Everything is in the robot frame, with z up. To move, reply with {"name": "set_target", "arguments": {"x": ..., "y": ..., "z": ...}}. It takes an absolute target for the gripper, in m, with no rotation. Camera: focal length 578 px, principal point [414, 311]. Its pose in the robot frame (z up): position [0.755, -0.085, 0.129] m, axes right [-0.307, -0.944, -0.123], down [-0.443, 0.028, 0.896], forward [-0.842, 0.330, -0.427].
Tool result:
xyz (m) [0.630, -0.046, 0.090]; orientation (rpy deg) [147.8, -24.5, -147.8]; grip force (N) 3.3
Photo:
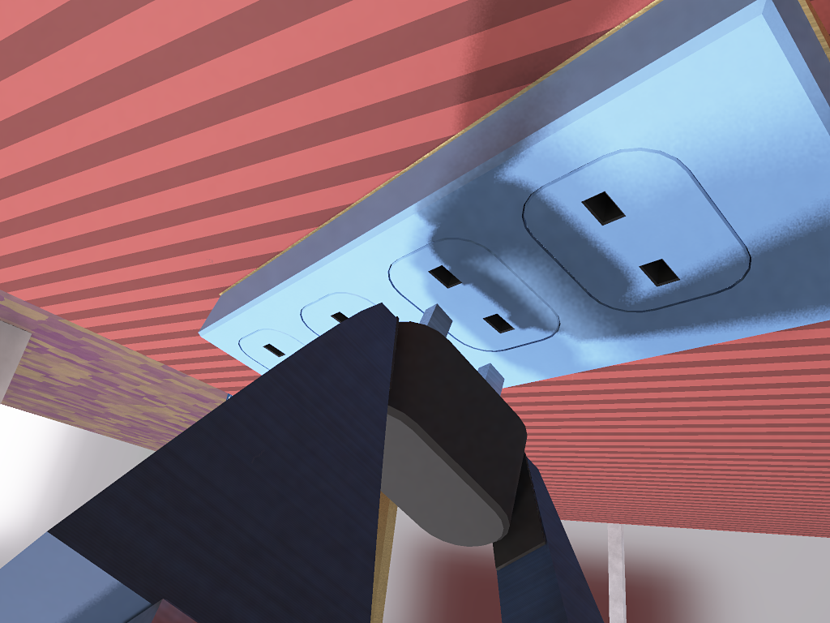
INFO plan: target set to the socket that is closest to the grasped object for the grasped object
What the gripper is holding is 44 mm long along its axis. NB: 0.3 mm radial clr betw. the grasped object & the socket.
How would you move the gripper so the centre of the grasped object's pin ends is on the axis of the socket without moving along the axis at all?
{"name": "set_target", "arguments": {"x": 0.632, "y": -0.045, "z": 0.090}}
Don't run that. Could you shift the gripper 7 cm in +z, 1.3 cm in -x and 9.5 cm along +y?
{"name": "set_target", "arguments": {"x": 0.617, "y": 0.049, "z": 0.160}}
